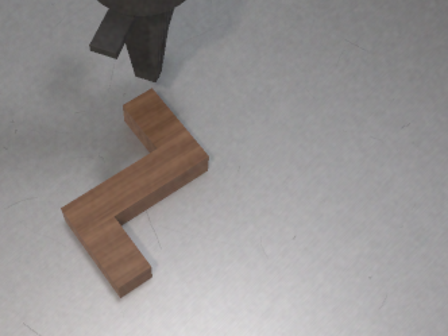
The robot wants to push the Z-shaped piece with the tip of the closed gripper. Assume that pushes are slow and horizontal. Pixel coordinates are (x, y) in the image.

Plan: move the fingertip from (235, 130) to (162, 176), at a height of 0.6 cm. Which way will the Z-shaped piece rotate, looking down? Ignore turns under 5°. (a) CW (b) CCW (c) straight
c
